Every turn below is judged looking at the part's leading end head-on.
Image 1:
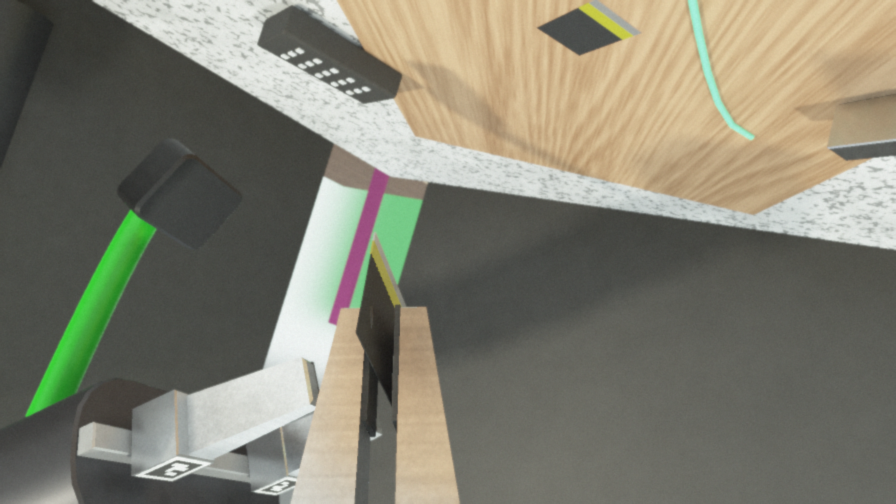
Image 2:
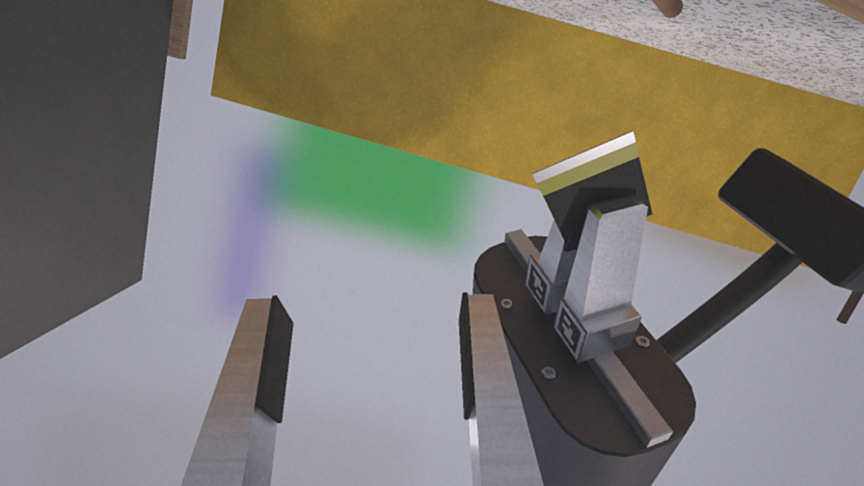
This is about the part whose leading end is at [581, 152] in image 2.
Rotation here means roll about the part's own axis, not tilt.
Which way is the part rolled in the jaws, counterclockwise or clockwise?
Clockwise
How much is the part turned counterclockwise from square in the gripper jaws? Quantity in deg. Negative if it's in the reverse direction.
-15
